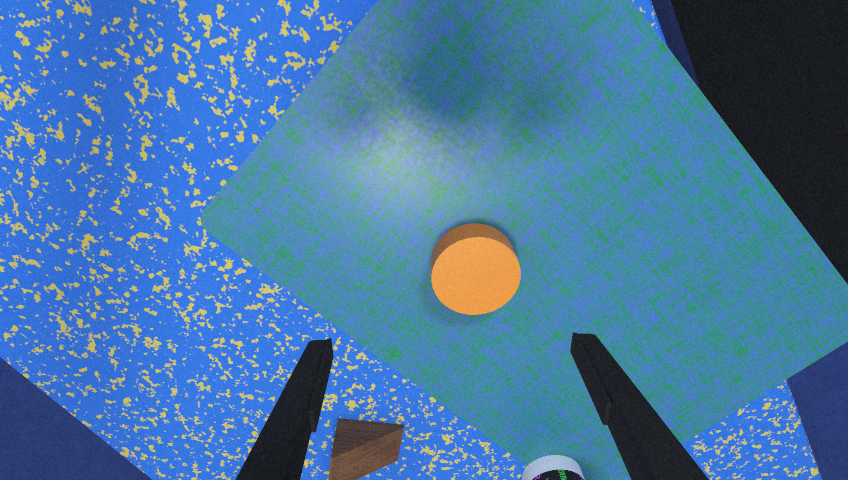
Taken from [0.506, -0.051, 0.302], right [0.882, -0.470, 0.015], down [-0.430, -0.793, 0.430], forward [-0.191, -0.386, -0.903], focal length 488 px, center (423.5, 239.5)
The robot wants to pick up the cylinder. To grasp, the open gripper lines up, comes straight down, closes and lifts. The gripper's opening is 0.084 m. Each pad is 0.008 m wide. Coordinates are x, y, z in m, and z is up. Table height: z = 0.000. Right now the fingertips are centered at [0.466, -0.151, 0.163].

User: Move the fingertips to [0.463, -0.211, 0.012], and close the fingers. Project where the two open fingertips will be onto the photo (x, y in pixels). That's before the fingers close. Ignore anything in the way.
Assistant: [410, 271] and [533, 268]

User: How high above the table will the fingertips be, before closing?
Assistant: 0.012 m

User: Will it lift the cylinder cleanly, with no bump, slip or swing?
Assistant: Yes
